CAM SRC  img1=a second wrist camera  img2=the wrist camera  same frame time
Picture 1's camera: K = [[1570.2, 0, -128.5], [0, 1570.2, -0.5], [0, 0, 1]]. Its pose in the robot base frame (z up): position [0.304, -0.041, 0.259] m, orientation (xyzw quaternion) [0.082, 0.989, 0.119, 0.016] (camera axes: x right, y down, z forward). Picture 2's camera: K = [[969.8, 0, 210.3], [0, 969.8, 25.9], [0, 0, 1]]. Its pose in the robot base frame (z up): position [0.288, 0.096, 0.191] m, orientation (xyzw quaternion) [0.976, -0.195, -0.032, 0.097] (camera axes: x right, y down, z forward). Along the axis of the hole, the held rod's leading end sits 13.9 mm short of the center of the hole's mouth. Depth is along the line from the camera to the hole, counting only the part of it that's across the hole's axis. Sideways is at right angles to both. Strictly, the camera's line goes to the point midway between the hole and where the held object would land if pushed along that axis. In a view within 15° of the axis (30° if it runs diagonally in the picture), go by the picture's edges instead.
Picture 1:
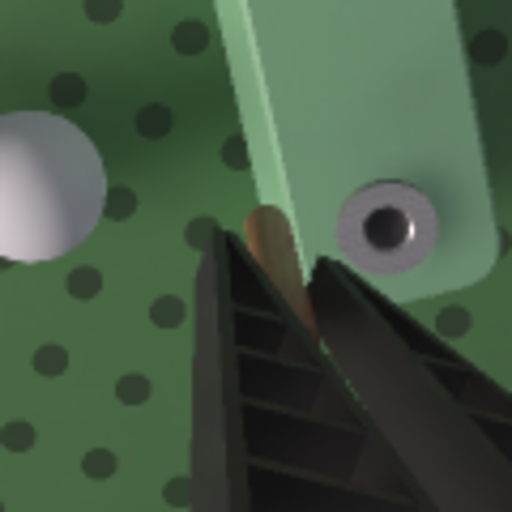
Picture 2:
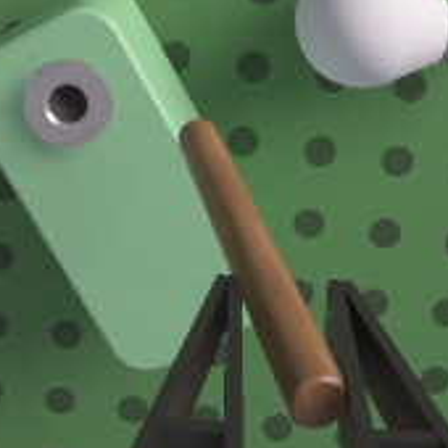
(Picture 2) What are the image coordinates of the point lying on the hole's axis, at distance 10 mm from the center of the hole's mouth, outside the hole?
[56, 122]
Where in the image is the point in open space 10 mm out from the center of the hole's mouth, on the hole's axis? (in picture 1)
[408, 255]
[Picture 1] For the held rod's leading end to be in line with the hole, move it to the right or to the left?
Right
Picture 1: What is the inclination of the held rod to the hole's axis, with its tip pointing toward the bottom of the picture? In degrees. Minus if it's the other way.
10
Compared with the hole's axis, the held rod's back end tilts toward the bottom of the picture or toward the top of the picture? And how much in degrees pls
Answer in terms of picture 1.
Up, 10 degrees
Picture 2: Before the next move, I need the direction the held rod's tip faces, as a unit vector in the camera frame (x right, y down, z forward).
[-0.21, -0.32, 0.93]
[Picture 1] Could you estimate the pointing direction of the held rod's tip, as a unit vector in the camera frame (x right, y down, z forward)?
[0.21, -0.06, 0.98]
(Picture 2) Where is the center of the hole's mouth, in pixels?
[67, 105]
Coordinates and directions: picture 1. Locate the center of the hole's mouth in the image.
[388, 230]
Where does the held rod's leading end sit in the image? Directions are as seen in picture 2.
[197, 136]
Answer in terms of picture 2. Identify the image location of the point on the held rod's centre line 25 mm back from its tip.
[232, 214]
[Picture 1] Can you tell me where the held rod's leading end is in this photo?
[267, 225]
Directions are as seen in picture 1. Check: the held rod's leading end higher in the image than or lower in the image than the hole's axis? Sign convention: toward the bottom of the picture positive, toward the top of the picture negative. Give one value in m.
-0.006
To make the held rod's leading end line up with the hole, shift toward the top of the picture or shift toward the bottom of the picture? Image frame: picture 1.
Down
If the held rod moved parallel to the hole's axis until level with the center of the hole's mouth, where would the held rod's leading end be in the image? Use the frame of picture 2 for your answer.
[200, 111]
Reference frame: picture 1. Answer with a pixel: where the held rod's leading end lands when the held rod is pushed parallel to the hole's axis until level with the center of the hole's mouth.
[247, 191]
